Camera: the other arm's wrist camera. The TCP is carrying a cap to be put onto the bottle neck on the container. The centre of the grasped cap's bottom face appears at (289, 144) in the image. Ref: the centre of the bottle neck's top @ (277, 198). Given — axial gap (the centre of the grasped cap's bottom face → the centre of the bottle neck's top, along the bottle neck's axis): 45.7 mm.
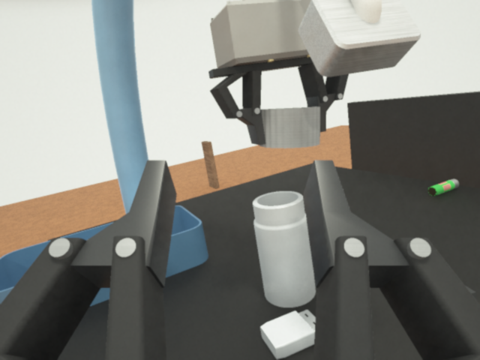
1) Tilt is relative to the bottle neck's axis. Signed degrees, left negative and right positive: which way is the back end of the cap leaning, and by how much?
+6°
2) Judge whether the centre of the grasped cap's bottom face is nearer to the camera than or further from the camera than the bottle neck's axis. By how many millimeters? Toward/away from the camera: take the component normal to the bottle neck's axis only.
Hard to tell from this view: somewhere between 0.0 mm and 12.0 mm further. I'd look again from closer, or from another side.
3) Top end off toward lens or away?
away
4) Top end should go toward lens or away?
toward
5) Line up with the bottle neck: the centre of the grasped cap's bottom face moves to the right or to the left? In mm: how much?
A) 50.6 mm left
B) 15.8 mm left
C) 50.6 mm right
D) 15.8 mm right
B
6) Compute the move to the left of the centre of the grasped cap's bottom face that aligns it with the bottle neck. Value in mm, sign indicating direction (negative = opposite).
15.8
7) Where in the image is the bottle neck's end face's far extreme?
(277, 191)
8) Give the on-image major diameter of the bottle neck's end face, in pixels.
49
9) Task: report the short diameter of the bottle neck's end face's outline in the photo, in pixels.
15
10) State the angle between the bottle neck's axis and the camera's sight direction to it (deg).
72
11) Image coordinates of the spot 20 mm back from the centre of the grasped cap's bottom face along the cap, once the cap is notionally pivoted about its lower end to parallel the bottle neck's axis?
(286, 121)
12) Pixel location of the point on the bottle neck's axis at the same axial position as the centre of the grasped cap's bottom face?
(270, 148)
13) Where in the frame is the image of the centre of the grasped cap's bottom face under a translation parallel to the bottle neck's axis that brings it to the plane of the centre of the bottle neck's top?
(295, 194)
